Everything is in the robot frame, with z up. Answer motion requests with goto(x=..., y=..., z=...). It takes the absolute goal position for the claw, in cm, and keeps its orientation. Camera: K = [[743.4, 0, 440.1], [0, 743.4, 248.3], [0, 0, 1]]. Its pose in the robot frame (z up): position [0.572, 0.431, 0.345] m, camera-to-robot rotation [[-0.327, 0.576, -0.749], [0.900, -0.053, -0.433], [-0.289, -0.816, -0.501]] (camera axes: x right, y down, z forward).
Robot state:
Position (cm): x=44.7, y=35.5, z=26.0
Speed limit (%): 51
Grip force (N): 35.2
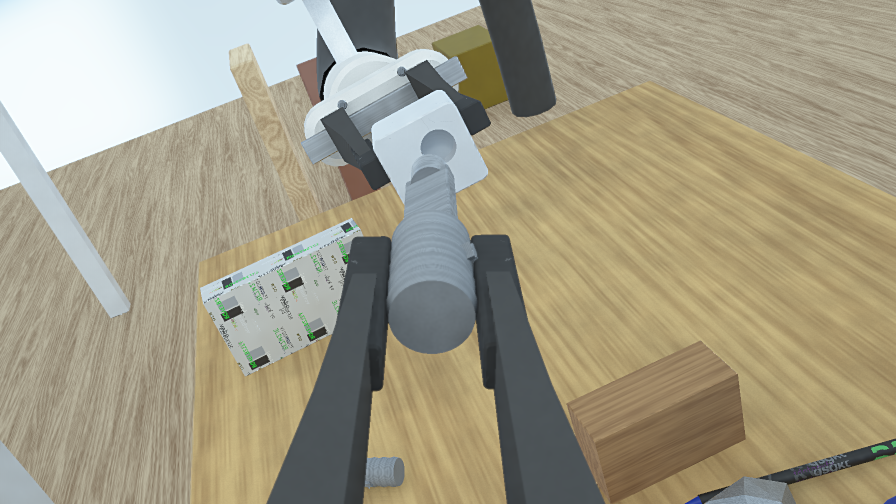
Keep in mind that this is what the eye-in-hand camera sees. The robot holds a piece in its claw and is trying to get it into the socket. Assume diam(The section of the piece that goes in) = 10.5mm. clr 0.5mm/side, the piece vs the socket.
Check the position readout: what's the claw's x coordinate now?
44.7 cm
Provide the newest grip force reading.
35.2 N
